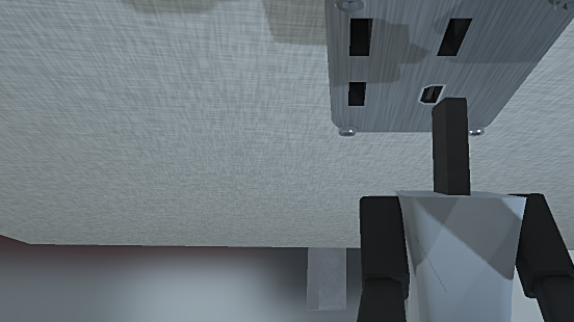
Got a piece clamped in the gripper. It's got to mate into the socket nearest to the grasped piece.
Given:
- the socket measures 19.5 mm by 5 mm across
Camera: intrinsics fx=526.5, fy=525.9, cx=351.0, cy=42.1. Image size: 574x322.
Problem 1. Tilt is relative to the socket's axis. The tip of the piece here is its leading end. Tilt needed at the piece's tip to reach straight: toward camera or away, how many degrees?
Away, 13°

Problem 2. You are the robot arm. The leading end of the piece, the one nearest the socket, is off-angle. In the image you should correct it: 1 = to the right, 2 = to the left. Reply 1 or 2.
2

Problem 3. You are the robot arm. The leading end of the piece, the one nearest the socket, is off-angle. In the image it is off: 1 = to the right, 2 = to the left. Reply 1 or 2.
1

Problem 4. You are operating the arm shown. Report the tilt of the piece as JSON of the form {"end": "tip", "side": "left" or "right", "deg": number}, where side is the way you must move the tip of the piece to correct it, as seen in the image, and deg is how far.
{"end": "tip", "side": "left", "deg": 4}

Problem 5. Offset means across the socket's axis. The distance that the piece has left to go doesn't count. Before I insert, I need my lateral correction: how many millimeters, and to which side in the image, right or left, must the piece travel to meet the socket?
2.7 mm, right

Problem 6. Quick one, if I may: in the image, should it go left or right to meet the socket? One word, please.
right
